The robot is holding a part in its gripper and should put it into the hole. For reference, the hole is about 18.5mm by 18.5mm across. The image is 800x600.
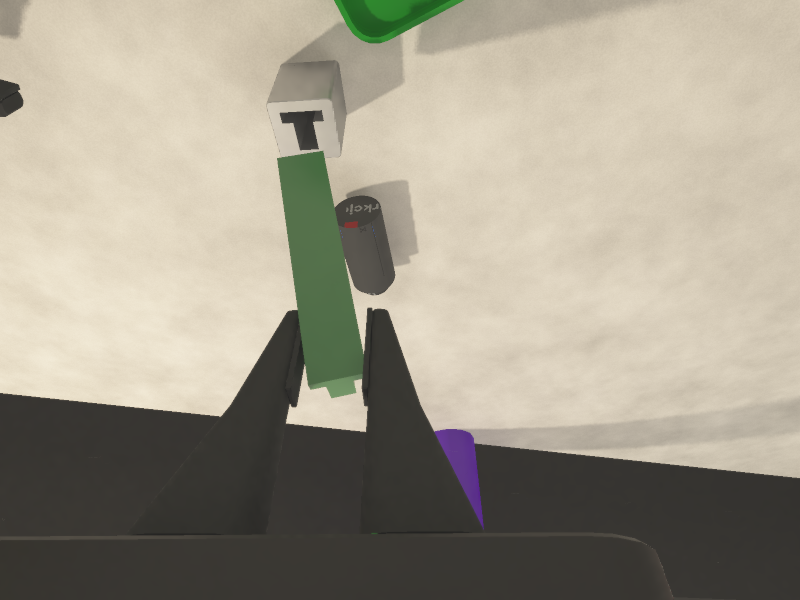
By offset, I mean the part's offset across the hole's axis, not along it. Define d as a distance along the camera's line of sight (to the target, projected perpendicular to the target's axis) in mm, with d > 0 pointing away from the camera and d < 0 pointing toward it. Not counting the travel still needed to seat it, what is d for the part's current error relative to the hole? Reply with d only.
1.0
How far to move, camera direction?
1.0 mm toward the camera.
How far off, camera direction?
1.0 mm too far from the camera.
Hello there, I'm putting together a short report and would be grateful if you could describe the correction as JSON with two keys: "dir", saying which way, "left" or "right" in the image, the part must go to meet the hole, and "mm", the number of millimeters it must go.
{"dir": "left", "mm": 3.3}
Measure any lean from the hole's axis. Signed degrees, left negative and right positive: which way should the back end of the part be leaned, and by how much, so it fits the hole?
-16°
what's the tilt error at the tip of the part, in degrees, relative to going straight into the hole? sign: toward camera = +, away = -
+8°
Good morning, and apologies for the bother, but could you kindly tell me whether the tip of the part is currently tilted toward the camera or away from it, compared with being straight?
Toward
